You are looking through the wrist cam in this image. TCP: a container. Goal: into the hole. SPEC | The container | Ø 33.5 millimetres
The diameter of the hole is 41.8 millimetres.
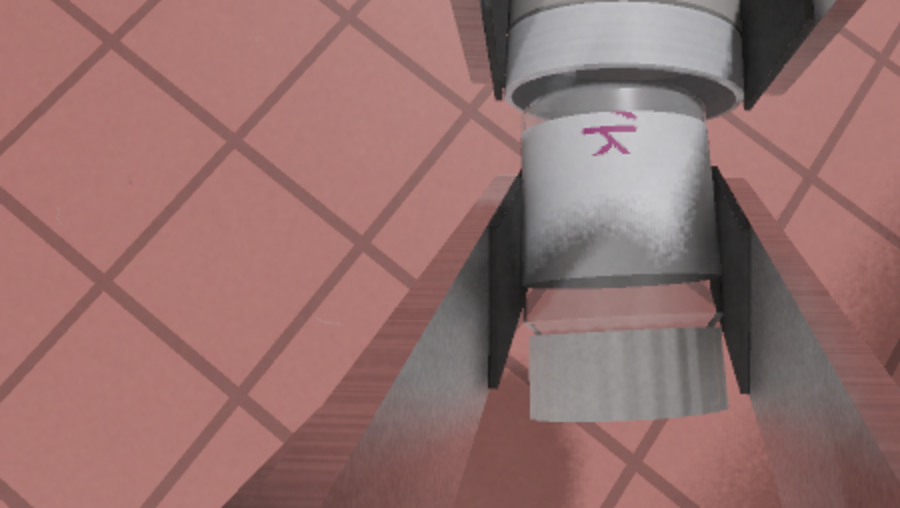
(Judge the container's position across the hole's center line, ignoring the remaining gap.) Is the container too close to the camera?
Yes.
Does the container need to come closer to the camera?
No.
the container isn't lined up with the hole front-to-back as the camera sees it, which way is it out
forward, toward the camera
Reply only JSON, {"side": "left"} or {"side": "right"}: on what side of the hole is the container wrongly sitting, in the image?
{"side": "left"}
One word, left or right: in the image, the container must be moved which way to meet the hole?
right
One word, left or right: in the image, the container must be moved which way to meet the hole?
right
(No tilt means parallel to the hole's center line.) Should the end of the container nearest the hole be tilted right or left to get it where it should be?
right
